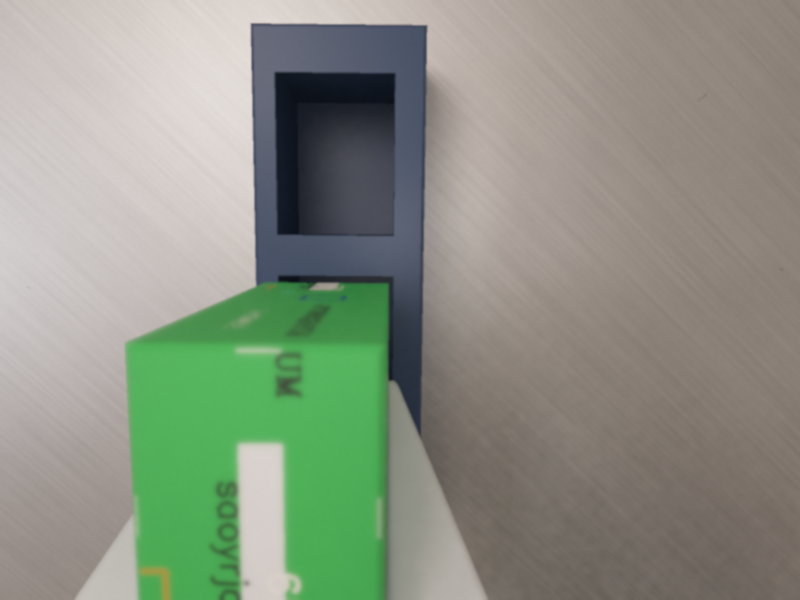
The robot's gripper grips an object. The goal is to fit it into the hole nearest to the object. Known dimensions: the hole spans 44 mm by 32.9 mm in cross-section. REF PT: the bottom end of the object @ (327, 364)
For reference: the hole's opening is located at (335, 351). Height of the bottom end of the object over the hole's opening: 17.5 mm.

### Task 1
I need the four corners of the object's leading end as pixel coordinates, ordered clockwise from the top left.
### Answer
(268, 285), (385, 286), (384, 440), (271, 439)
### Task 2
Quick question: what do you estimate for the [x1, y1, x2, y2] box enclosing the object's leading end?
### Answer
[268, 285, 385, 440]
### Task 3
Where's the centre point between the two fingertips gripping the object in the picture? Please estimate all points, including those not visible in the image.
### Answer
(311, 386)
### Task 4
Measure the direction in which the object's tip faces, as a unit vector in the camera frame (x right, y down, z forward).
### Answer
[0.00, -0.13, 0.99]
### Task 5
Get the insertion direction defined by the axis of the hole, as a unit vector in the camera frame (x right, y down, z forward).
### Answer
[0.00, -0.13, 0.99]
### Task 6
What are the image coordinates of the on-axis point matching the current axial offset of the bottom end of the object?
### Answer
(329, 365)
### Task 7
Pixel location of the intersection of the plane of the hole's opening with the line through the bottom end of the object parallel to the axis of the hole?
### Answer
(333, 350)
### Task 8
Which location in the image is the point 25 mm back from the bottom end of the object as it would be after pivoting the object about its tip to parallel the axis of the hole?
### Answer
(315, 389)
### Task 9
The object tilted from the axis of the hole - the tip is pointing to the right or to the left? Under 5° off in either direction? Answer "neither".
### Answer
neither
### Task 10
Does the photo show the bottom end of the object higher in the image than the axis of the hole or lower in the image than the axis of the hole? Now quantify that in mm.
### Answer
0.3 mm higher
